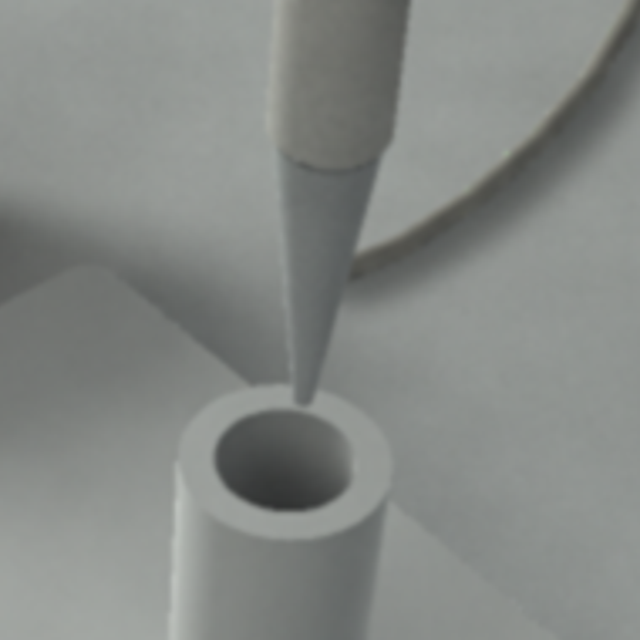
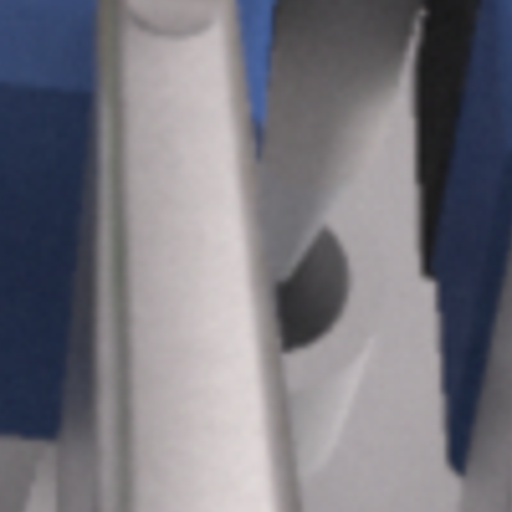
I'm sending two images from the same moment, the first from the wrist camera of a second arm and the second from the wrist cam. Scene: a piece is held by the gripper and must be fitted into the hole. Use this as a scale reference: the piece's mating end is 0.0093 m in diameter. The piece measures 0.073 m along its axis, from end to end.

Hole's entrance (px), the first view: (285, 460)
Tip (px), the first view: (303, 399)
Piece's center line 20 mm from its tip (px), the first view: (319, 230)
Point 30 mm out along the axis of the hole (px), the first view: (308, 208)
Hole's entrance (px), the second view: (276, 277)
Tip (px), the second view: (279, 270)
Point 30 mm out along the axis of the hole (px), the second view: (308, 141)
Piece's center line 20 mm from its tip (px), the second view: (301, 179)
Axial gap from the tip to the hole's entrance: 6.6 mm
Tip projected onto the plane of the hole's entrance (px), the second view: (273, 296)
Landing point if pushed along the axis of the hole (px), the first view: (297, 450)
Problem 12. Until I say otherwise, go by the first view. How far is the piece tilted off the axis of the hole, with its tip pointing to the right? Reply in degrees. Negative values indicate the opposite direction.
0
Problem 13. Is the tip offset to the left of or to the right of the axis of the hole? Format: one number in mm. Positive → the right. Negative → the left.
+1.1
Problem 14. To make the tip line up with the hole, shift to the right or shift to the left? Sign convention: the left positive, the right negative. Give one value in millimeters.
+1.1
